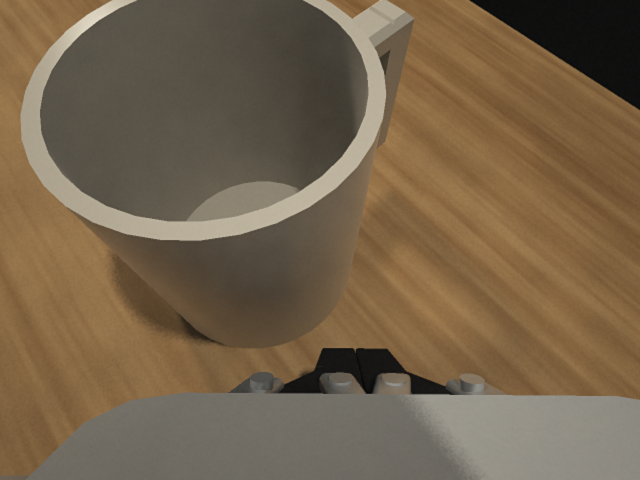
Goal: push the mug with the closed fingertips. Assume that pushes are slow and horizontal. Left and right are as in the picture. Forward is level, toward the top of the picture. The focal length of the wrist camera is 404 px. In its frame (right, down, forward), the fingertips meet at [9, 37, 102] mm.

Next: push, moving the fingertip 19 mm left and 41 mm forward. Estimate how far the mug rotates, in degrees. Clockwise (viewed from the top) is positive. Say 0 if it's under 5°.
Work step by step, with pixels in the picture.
The push goes from [354, 386] to [284, 241].
In the picture, it goes mostly up.
The center of mass is at [260, 194].
The push's line passes through the center of mass.
Pushing up, through the center of mass, slides it with almost no turn.
Answer: 0

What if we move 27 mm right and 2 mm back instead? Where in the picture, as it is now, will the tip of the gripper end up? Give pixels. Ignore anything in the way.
[459, 396]

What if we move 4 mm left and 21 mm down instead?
[334, 394]
